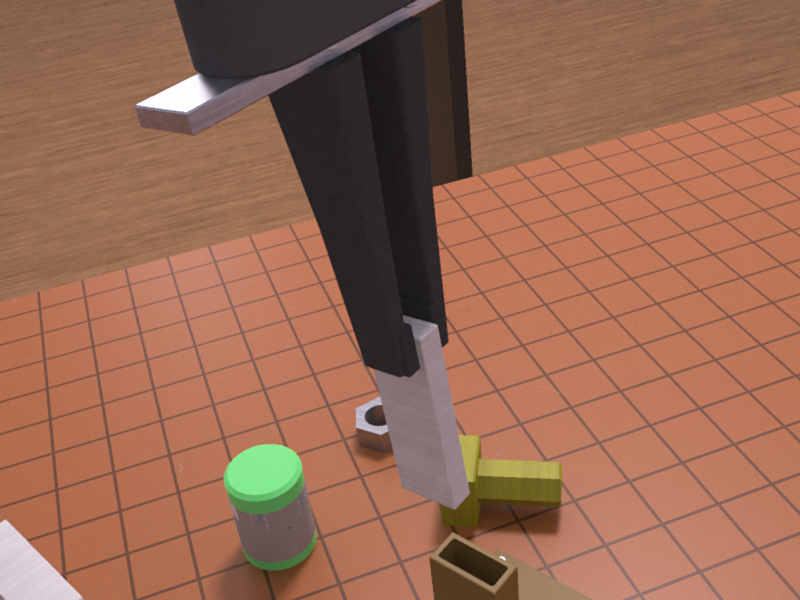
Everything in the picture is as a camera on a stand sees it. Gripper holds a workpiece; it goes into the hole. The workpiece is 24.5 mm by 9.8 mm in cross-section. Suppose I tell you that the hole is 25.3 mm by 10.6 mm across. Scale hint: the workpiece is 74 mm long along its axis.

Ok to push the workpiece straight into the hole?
No. Swing the workpiece's rear end 5 degrees right and 4 degrees closer to the camera, pivoting on its lower end. Shift the workpiece 11 mm right and 9 mm closer to the camera. Then push it straight in.
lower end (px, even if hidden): (435,491)
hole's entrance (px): (472,561)
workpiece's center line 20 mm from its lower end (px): (426,449)
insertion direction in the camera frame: [0.10, 0.81, 0.58]
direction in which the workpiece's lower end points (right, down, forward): [0.18, 0.84, 0.52]
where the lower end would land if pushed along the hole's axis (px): (441,544)
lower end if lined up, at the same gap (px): (468,508)
